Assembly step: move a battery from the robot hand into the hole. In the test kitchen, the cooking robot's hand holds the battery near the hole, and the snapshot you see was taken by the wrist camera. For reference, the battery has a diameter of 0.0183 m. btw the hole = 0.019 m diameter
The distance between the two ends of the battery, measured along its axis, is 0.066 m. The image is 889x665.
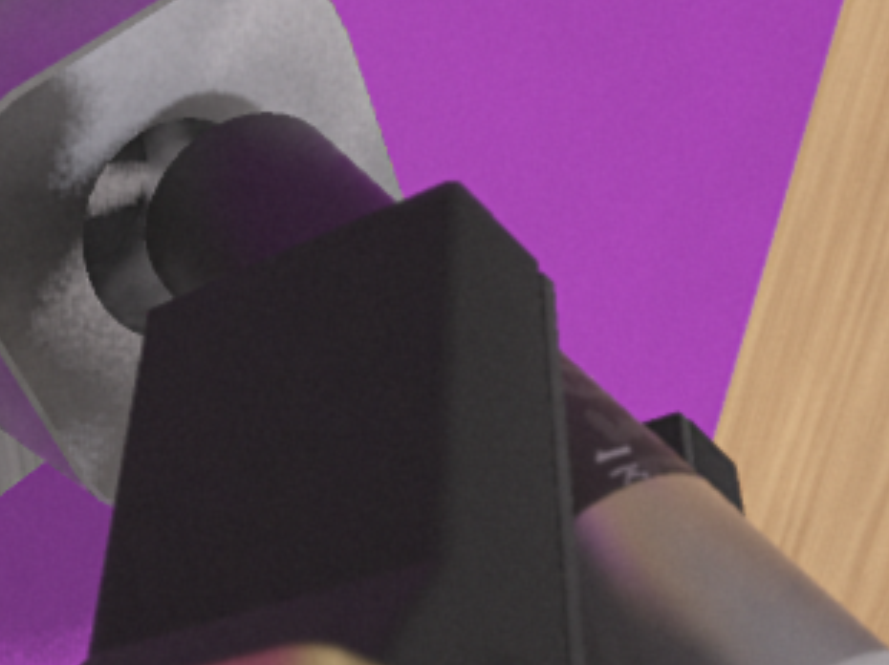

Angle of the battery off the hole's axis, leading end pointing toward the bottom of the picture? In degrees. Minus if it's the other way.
-16
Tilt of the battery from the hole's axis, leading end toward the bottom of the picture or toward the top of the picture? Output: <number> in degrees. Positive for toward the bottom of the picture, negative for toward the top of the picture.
-16
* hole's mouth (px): (184, 232)
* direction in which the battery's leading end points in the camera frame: [-0.54, -0.59, 0.60]
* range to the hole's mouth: 11.5 cm
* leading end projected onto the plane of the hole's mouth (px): (220, 202)
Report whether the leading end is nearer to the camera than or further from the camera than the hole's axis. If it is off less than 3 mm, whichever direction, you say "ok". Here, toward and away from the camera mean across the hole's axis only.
ok
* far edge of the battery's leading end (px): (323, 246)
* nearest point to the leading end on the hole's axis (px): (210, 243)
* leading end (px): (246, 212)
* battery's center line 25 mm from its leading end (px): (401, 377)
